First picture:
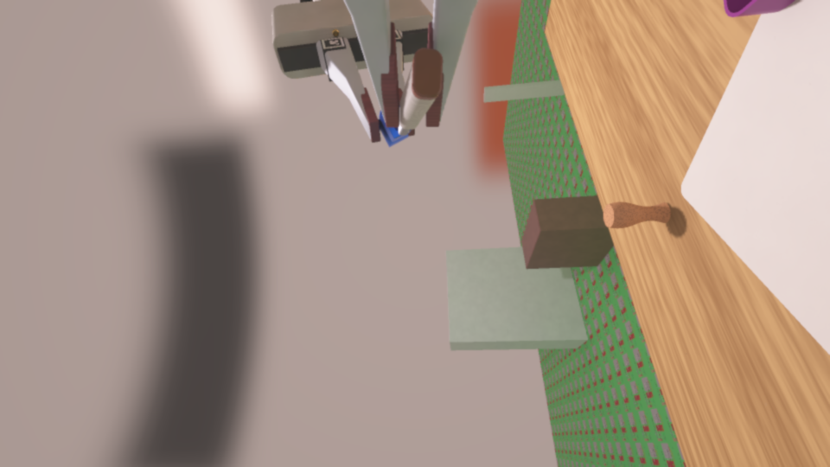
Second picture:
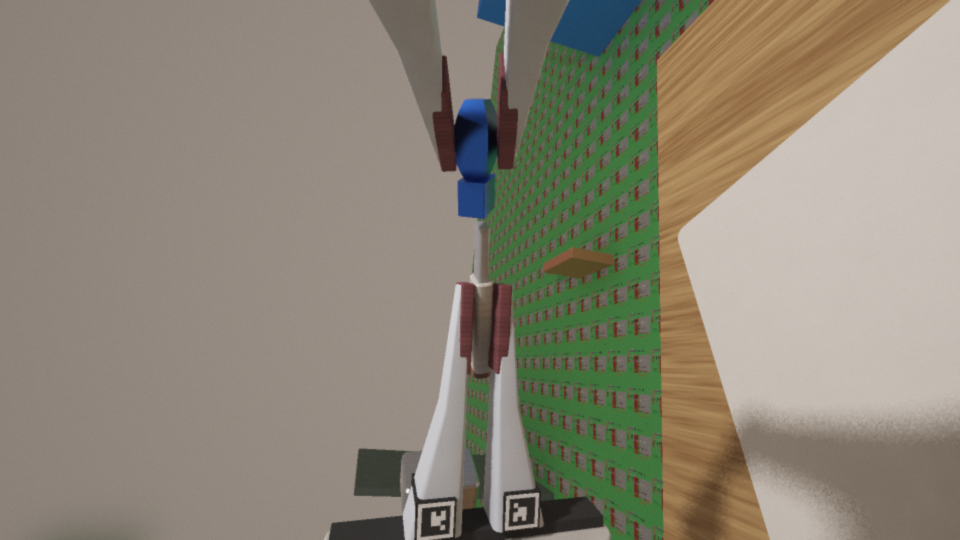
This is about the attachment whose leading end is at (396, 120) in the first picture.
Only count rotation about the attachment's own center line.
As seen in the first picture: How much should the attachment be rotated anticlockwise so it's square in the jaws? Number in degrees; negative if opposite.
-16.9
